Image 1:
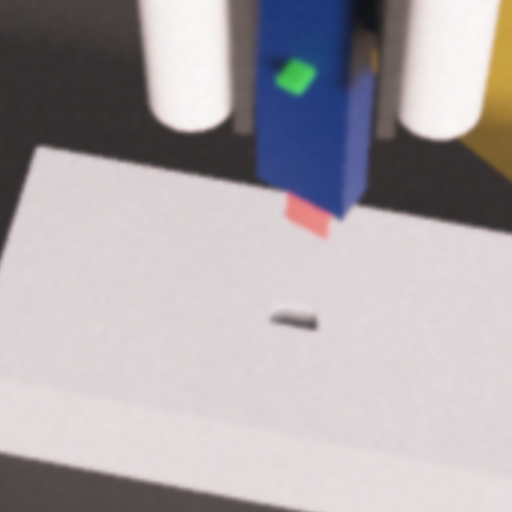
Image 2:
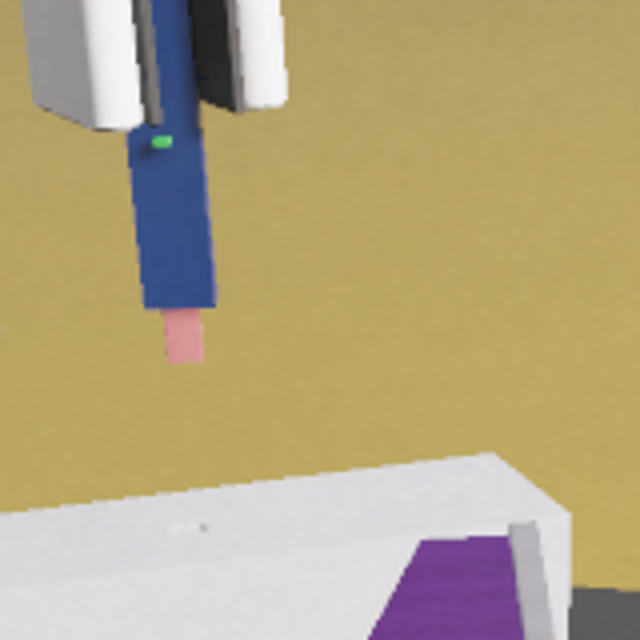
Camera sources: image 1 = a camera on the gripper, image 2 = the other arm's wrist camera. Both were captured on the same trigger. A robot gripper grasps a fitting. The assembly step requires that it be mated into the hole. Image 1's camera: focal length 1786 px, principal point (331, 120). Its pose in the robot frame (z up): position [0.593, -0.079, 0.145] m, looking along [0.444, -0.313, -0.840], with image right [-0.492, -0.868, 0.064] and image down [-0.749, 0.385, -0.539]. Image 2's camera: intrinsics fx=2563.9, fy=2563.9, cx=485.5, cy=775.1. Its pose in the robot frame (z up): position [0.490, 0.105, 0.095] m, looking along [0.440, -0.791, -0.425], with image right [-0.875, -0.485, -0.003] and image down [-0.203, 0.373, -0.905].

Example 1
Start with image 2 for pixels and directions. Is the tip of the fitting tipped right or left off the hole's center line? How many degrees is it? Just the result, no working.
right, 2°

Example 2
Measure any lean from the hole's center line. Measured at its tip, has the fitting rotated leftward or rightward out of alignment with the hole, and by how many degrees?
Rightward, 2°

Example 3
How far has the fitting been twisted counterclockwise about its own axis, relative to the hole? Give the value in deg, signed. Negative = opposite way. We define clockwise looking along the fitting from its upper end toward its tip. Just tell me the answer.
-21

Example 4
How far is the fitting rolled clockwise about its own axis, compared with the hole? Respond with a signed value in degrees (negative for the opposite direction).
21

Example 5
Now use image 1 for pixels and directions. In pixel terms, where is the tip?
(310, 224)

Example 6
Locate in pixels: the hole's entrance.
(295, 317)

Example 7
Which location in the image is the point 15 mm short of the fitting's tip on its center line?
(312, 124)

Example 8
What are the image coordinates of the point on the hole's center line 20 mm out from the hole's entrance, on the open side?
(306, 209)

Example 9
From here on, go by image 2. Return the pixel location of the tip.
(186, 361)

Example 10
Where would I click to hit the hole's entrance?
(188, 528)

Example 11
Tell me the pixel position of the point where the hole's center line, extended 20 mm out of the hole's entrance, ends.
(178, 357)

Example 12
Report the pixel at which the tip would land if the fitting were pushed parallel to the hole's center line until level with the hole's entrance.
(195, 531)

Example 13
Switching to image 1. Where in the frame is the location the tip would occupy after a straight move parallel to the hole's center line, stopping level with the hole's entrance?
(298, 330)

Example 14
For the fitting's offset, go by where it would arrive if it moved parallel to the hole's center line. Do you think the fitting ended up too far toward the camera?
Yes

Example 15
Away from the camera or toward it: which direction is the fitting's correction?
Away from the camera.
